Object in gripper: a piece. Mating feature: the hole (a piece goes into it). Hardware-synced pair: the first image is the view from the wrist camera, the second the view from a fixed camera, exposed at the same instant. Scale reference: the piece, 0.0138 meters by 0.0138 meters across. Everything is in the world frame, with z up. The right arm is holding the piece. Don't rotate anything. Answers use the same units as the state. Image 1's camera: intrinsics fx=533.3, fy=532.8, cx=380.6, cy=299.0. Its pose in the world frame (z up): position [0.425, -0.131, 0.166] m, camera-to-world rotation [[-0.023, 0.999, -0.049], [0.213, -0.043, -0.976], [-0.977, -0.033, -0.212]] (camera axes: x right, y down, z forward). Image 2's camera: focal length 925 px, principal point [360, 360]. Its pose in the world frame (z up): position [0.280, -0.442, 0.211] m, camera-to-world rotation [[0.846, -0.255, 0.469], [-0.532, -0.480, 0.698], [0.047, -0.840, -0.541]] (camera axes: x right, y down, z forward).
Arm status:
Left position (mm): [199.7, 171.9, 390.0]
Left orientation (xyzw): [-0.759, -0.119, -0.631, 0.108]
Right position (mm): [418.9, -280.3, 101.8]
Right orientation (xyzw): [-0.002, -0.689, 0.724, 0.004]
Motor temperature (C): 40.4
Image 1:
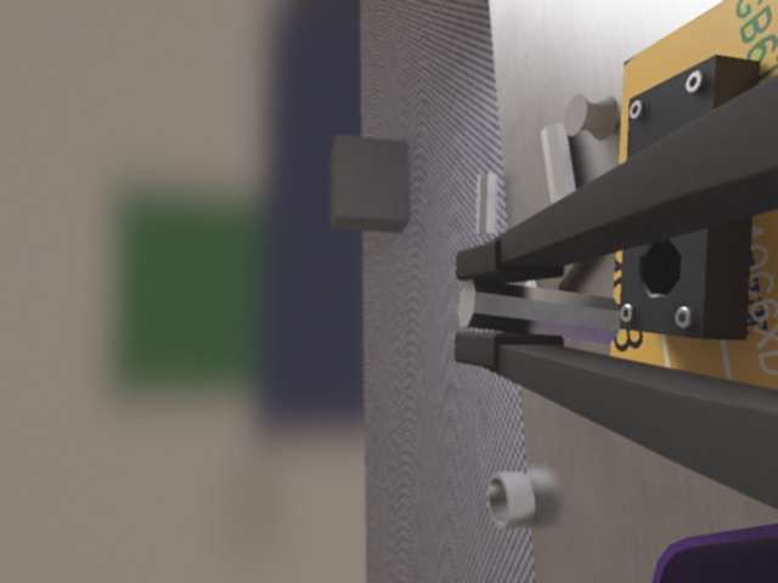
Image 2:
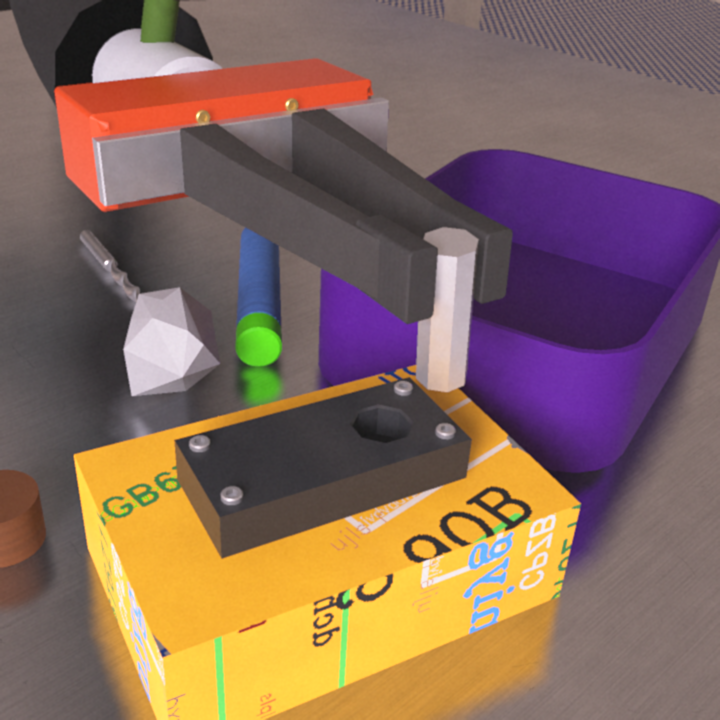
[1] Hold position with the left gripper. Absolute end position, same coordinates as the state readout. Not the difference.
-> [199.7, 171.9, 390.0]
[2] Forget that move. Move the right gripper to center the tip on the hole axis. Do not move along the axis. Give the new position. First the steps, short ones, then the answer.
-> Now at [418.9, -280.3, 101.8]
Move by [-16.2, 4.7, 0.0]
x: 418.9 - 16.2 = 402.7
y: -280.3 + 4.7 = -275.6
z: 101.8 + 0.0 = 101.8
Answer: [402.7, -275.6, 101.8]
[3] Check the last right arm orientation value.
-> [-0.002, -0.689, 0.724, 0.004]
